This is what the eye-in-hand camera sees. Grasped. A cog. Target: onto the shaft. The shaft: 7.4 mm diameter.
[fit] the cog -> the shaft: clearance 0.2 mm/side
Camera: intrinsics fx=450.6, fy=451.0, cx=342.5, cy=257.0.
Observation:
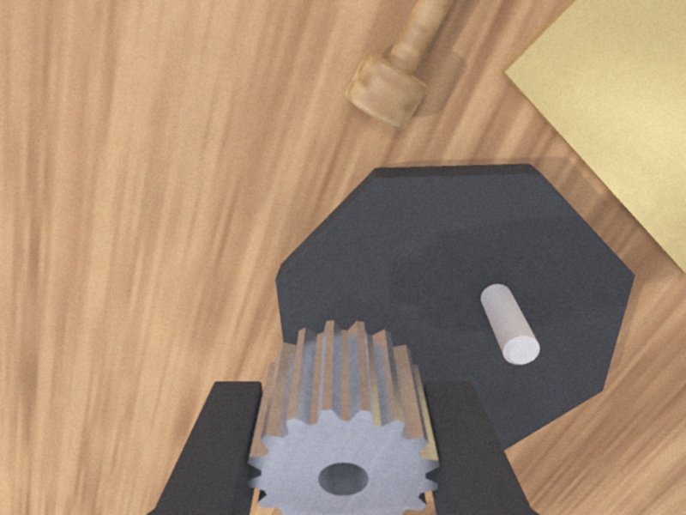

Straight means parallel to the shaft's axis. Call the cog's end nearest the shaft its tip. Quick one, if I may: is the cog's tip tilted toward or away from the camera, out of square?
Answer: Toward
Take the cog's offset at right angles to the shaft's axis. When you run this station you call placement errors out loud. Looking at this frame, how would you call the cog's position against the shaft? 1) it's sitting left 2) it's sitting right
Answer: 1
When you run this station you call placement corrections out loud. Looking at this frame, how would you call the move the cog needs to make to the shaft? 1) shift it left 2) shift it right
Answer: 2
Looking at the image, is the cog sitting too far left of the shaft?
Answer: Yes
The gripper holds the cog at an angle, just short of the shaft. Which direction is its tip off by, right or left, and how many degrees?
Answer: Left, 3 degrees
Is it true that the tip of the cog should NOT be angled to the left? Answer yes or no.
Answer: yes
